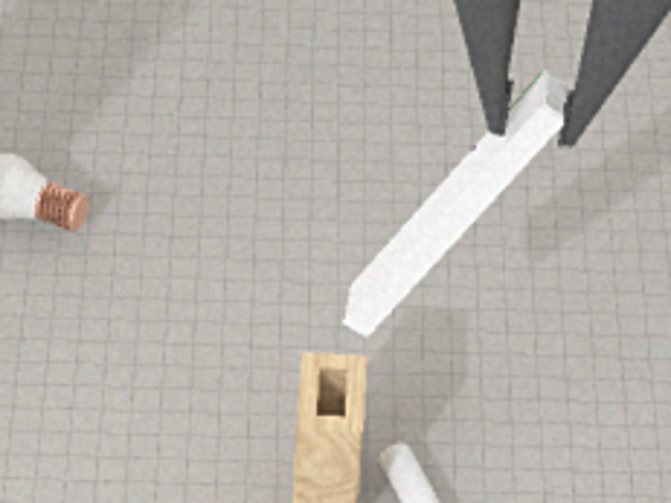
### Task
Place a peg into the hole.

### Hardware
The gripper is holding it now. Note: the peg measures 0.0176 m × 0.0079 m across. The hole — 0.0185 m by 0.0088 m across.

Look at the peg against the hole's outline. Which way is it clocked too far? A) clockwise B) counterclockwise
A

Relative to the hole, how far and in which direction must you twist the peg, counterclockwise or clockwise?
Twist it 7° counterclockwise.

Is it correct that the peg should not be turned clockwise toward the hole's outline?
Yes

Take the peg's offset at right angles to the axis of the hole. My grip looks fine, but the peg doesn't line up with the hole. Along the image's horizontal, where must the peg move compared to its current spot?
To the left of it.

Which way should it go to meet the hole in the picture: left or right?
Left

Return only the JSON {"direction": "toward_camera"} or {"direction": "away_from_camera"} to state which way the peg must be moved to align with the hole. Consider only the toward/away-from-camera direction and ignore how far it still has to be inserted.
{"direction": "toward_camera"}

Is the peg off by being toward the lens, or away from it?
Away from the lens, 2.5 mm.

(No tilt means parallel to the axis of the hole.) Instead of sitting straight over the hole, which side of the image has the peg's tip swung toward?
Left

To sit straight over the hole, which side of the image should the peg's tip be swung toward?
Right

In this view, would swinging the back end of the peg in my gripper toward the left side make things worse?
No

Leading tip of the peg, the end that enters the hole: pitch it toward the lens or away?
Away

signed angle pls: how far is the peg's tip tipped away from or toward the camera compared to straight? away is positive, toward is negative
-8°

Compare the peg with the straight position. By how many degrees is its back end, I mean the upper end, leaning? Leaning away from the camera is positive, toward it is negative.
+8°
